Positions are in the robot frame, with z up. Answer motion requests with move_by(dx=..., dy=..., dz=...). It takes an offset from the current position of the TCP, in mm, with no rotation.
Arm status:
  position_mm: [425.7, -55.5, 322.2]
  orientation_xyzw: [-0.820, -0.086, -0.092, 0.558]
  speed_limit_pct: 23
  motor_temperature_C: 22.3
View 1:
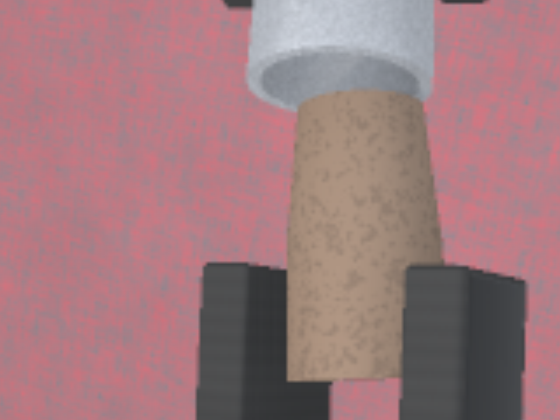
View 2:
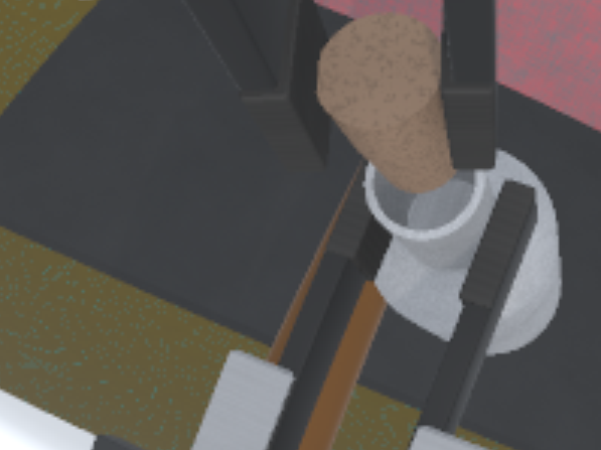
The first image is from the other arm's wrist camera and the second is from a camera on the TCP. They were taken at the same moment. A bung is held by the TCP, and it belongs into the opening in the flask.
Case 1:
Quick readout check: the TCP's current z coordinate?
322.2
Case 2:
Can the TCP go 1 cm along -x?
move_by(dx=-10.0, dy=0.0, dz=0.0)
